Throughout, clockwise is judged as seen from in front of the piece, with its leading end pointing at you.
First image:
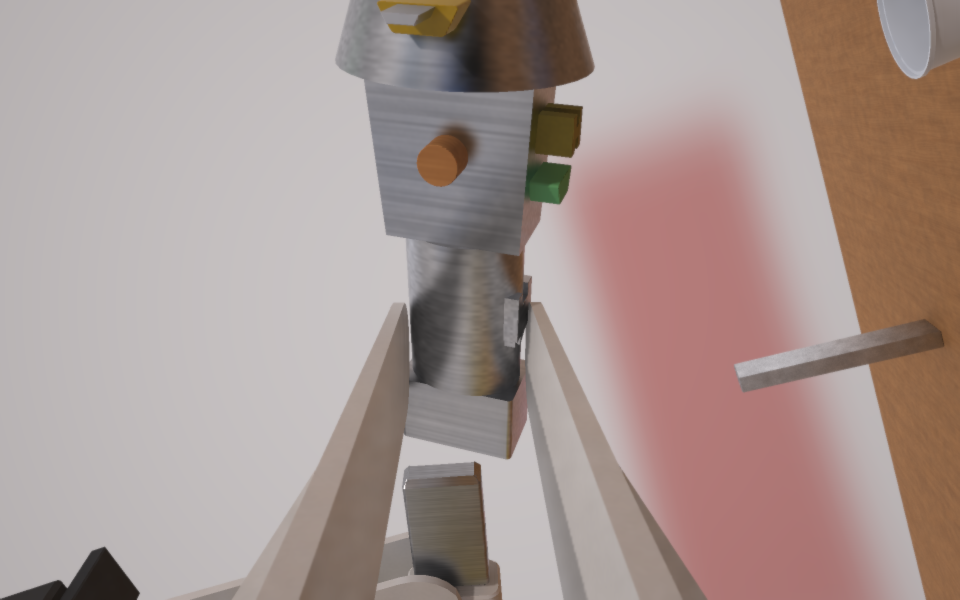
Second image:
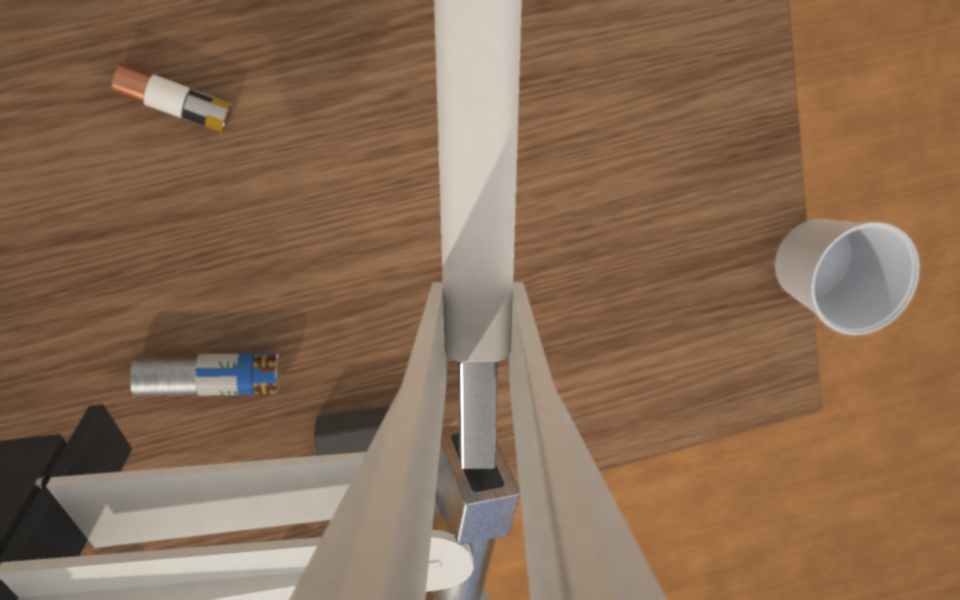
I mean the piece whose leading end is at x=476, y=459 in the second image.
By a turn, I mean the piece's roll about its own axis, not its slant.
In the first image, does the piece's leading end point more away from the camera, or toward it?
Away
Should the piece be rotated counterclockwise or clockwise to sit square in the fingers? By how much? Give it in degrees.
Clockwise, 19 deg
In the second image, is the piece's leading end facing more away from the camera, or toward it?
Toward
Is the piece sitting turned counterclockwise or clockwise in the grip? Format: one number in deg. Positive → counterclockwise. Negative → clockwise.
+19
